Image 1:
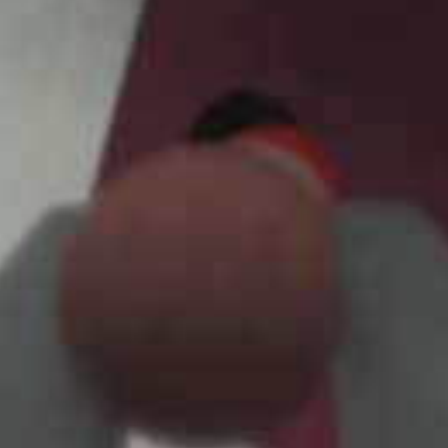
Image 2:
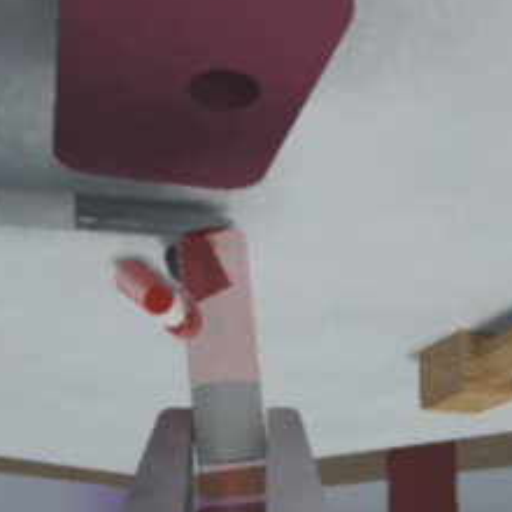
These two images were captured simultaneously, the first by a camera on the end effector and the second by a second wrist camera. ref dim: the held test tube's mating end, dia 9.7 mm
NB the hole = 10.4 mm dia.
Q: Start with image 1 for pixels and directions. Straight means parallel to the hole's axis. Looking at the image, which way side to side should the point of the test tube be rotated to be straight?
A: Left

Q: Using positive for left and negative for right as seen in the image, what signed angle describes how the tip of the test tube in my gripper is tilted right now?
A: -5°

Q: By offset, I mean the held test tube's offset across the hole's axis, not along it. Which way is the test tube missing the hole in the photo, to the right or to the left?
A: It's missing it to the right.

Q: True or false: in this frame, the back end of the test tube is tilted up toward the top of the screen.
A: True

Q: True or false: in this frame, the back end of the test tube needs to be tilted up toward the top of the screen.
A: False

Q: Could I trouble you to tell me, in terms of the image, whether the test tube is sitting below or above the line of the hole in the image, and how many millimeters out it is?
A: Above, 0.9 mm

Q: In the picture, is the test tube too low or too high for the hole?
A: It's too high in the picture.
